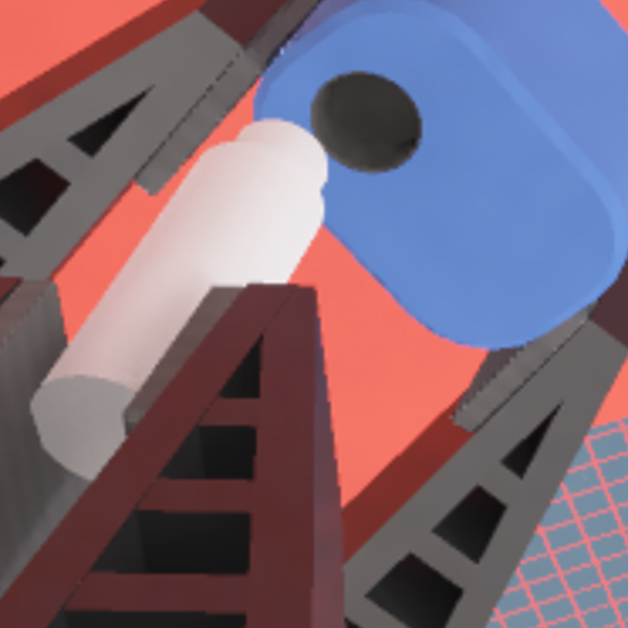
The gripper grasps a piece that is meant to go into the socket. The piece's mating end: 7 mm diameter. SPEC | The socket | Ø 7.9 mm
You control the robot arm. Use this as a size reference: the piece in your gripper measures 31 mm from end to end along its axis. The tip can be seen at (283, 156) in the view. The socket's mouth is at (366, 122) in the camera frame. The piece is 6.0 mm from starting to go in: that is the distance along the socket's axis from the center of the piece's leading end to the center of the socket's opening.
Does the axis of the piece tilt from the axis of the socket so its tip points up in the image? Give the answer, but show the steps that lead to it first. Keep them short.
Tip at (283, 156)
30 mm back along its center line: (113, 419)
If it were straight, that would be at (146, 345)
The difference has a component of 80.8 px down in the image
At about 14.07 px/mm, that's 80.8 / 14.07 = 5.7 mm
Its back end leans asin(5.7 / 30) = 11° that way, so its tip points up in the image
=> Yes
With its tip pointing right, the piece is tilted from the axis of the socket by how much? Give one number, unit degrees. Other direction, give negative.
+7
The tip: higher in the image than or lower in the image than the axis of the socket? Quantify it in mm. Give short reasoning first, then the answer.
Tip at (283, 156), socket at (366, 122)
Gap along the axis ≈ 6.0 mm
Pushed straight in, it lands at (305, 125)
Its miss has a component of 2.0 px down in the image
Scale that way ≈ 12.13 px/mm
Offset = 2.0 / 12.13 = 0.2 mm
=> 0.2 mm lower
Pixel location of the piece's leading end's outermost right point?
(328, 158)
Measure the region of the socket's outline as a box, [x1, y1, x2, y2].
[314, 75, 418, 169]
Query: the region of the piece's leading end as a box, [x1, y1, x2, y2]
[237, 117, 329, 194]
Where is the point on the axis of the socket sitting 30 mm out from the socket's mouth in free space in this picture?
(249, 299)
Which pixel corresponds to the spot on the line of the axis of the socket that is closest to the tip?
(345, 153)
